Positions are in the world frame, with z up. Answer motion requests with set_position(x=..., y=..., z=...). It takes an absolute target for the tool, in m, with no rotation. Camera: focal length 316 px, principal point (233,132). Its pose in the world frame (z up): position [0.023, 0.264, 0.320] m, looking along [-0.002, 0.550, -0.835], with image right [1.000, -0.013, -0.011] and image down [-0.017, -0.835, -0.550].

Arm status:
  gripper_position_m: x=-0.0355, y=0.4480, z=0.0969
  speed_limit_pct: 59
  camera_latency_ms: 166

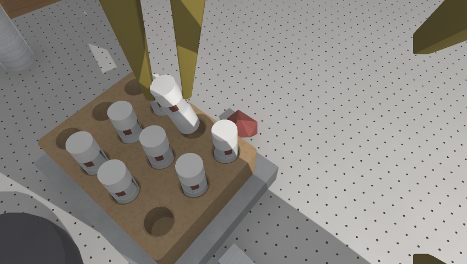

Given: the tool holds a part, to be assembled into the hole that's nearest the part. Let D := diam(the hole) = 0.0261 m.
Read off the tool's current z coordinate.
0.0969
